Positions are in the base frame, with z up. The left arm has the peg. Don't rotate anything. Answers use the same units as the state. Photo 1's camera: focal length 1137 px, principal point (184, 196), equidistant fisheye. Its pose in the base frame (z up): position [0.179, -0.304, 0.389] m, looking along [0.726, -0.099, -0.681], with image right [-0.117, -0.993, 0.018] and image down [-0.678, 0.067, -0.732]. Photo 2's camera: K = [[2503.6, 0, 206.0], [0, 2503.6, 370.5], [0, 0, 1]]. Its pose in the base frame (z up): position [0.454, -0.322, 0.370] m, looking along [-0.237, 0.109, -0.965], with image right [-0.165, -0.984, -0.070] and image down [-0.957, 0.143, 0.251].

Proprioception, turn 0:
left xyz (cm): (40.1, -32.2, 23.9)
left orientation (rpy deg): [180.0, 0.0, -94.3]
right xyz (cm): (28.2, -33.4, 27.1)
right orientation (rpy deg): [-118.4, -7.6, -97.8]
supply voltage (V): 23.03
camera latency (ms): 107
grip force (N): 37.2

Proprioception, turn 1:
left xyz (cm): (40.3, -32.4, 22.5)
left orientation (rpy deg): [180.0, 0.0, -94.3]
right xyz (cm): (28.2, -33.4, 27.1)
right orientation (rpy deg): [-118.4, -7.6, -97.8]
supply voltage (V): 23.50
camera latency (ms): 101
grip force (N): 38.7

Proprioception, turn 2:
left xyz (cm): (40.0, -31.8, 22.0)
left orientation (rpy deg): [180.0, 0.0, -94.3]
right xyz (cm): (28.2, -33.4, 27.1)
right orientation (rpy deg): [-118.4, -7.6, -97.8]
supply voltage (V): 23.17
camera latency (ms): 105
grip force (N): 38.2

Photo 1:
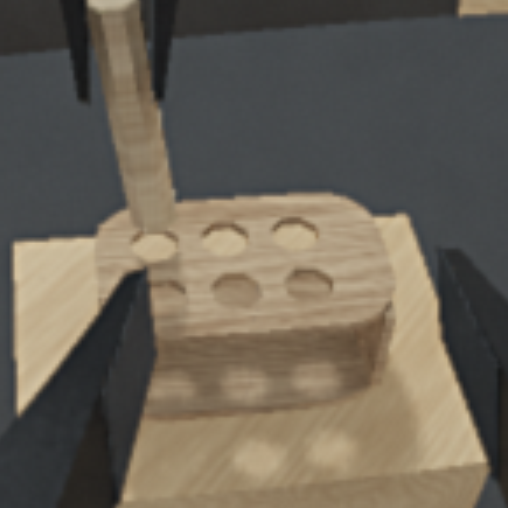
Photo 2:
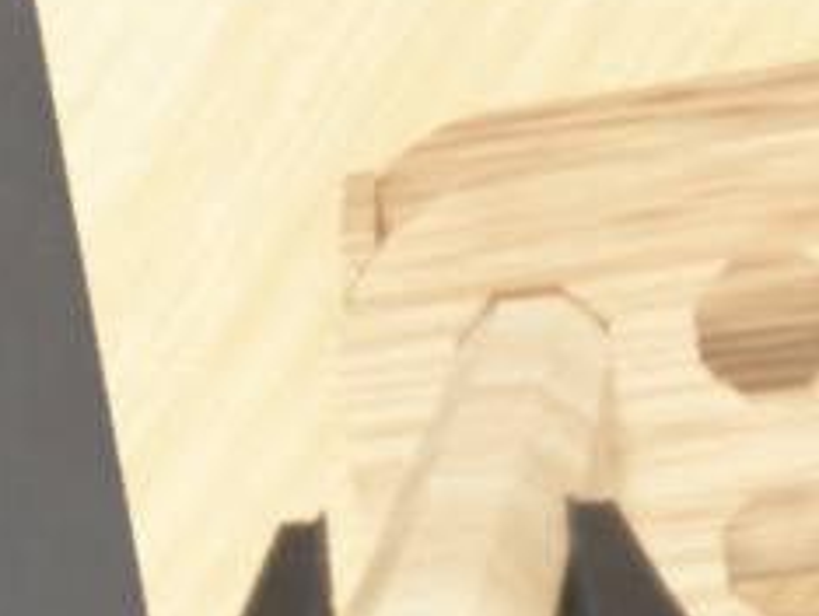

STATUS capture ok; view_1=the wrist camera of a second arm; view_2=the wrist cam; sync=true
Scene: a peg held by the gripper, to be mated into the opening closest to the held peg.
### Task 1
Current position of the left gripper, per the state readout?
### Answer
(40.0, -31.8, 22.0)
